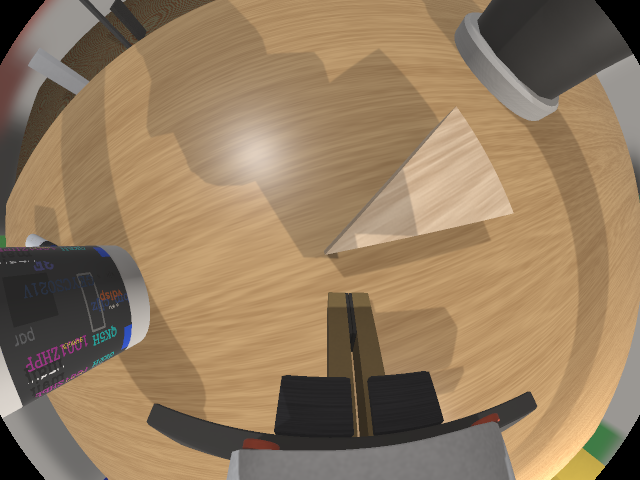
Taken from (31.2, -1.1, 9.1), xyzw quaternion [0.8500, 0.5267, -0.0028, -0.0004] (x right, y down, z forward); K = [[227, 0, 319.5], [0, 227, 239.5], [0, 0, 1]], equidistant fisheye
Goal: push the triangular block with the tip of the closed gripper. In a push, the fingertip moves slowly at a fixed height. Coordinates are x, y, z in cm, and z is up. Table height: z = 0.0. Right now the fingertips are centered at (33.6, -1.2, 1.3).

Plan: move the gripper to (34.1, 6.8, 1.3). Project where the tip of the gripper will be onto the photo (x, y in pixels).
(505, 219)

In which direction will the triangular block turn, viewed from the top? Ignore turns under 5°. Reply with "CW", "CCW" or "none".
none

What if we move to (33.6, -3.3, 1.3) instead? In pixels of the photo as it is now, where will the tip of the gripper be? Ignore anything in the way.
(296, 326)

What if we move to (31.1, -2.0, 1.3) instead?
(296, 248)

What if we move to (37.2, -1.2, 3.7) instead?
(400, 412)

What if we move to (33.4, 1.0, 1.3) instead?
(399, 267)
